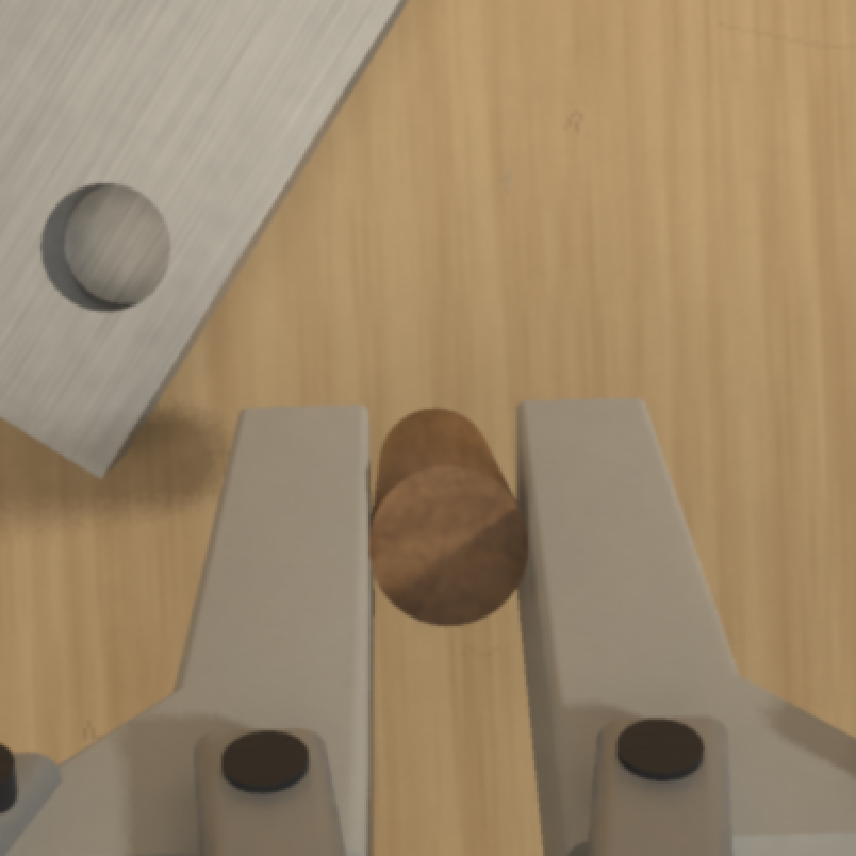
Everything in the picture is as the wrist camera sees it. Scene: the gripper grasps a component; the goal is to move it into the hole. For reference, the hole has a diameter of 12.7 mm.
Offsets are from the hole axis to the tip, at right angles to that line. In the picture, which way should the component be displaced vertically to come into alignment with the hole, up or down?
Up
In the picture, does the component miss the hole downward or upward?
It misses downward in the picture.
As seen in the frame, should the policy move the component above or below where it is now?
Above
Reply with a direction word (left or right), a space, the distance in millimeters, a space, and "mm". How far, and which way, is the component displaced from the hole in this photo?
right 32.0 mm
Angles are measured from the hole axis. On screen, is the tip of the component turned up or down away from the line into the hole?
down
